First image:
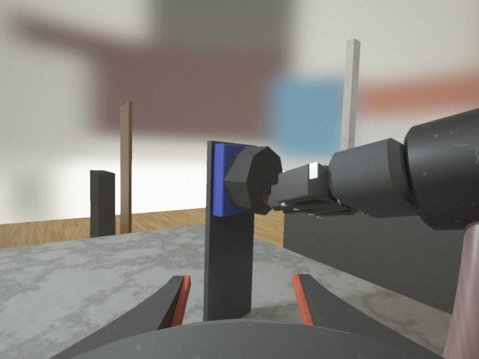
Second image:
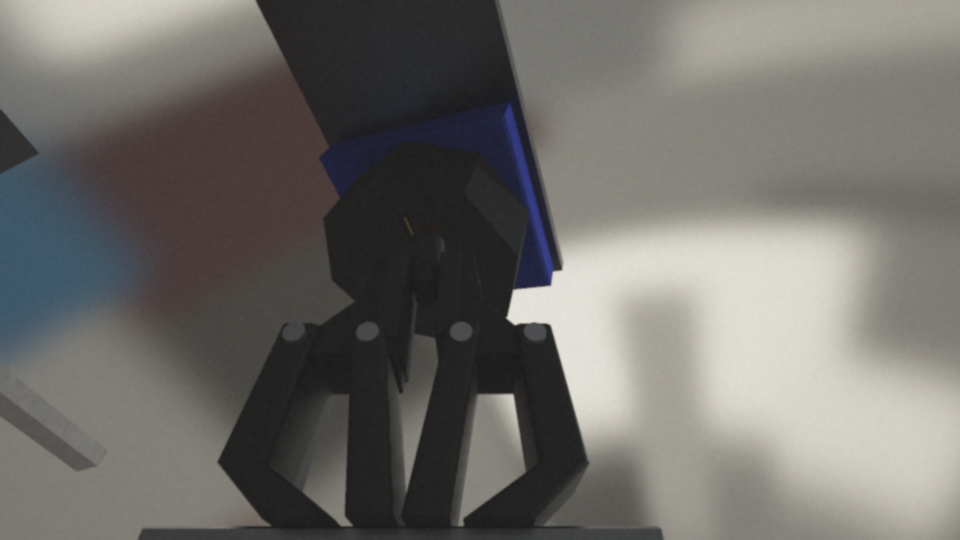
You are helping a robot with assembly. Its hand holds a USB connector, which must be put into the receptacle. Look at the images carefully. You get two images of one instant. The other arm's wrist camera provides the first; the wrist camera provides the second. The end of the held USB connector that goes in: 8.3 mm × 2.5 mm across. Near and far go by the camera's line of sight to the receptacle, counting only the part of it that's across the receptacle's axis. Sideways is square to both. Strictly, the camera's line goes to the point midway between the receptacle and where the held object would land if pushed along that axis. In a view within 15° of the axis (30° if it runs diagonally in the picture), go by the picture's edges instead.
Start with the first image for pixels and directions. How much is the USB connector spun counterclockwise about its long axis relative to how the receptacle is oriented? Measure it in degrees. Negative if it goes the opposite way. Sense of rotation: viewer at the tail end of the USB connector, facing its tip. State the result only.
-17

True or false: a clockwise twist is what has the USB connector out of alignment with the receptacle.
True

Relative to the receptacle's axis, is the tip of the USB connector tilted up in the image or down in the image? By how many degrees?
2° up

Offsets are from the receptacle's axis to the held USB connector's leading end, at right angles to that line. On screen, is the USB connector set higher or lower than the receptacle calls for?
lower

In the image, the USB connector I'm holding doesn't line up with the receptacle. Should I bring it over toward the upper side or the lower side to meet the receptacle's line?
upper

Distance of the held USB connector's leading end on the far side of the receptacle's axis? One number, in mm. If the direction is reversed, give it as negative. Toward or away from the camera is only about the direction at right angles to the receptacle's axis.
-10.5

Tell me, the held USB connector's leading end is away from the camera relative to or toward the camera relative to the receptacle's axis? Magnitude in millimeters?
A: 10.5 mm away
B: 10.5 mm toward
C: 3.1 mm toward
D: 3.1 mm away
B

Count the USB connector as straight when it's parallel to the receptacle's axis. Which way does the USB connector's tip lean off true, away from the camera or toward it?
Away
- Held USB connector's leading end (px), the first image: (265, 199)
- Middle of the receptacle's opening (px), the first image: (264, 197)
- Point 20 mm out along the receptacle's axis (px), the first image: (283, 199)
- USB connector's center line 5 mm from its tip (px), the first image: (269, 199)
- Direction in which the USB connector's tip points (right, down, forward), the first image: [-0.63, -0.08, 0.77]
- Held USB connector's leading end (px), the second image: (432, 238)
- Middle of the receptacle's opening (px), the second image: (407, 227)
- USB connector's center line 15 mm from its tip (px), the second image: (428, 269)
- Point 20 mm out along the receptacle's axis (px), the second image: (384, 267)
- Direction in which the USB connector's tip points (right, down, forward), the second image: [0.00, -0.57, 0.82]
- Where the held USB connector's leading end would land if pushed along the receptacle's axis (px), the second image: (440, 223)
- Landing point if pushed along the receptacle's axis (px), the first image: (258, 198)
